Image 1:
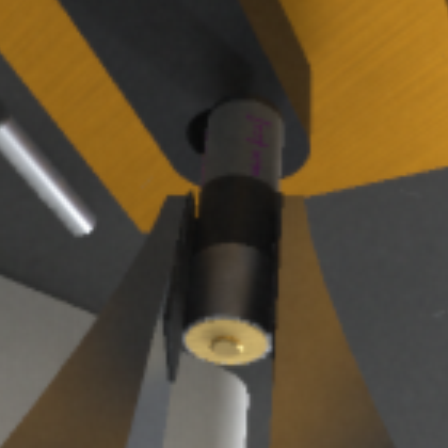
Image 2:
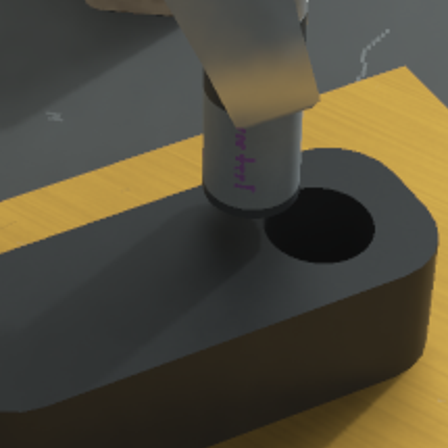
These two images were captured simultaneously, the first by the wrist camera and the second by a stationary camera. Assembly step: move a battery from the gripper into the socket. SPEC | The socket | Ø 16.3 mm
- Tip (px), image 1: (246, 119)
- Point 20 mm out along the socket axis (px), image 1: (220, 213)
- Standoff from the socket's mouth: 4.5 mm
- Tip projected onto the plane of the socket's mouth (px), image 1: (247, 102)
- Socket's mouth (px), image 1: (226, 135)
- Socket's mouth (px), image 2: (318, 224)
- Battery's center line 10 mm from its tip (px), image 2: (251, 138)
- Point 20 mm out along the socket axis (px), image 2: (325, 124)
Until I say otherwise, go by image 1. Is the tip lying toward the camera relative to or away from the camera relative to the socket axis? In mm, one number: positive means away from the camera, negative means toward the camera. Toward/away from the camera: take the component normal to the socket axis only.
-9.9
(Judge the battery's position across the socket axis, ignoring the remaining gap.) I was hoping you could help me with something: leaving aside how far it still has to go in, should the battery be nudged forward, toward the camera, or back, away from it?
back
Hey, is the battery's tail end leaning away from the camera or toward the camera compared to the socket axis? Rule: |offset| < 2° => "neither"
neither
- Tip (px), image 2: (250, 187)
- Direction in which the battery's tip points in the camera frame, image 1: [0.03, -0.77, 0.64]
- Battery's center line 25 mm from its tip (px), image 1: (237, 220)
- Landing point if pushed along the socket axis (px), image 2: (249, 208)
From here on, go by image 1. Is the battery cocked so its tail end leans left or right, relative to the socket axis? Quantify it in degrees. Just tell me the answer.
0.7° left
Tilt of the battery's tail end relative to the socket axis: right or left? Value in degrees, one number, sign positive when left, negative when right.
0.7
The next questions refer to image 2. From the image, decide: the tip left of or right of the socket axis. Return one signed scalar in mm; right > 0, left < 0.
-10.2
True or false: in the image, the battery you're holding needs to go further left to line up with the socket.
False
